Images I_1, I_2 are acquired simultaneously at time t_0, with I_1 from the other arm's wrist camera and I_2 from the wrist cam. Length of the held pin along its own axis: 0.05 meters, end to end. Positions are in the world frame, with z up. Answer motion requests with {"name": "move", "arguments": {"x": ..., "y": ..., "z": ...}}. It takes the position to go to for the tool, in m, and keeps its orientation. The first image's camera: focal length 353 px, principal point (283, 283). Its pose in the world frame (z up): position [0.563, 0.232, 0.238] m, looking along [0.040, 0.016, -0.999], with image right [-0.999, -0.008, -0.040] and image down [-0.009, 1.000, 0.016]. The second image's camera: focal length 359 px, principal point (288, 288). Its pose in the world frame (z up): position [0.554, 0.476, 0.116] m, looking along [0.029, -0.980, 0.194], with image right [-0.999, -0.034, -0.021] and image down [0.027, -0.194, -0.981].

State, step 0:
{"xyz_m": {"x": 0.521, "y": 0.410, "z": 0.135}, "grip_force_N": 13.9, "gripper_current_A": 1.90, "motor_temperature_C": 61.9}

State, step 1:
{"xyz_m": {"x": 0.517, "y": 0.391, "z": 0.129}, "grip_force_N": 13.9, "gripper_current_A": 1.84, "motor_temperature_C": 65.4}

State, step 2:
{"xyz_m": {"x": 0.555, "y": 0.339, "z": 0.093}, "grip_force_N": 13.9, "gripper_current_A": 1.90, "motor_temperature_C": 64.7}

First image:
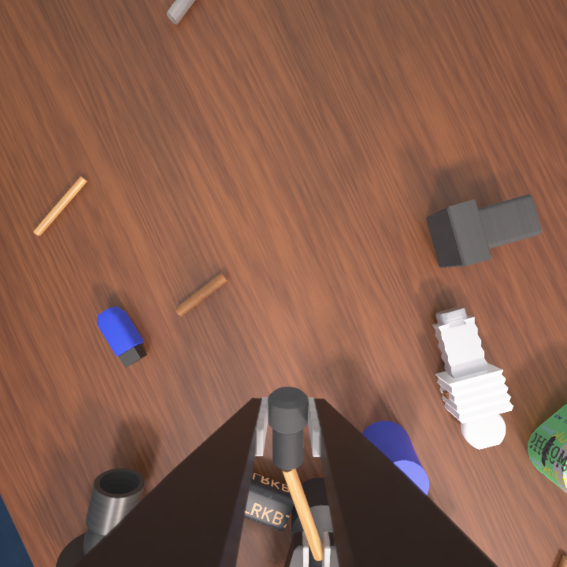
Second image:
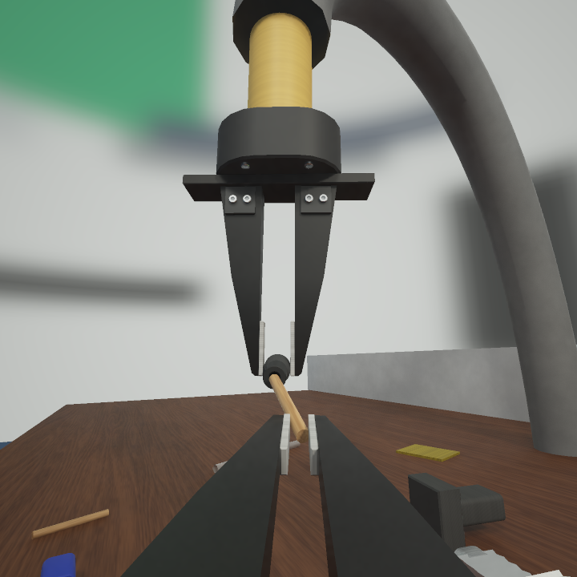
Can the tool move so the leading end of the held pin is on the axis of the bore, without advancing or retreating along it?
{"name": "move", "arguments": {"x": 0.555, "y": 0.339, "z": 0.093}}
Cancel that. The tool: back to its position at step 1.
{"name": "move", "arguments": {"x": 0.517, "y": 0.391, "z": 0.129}}
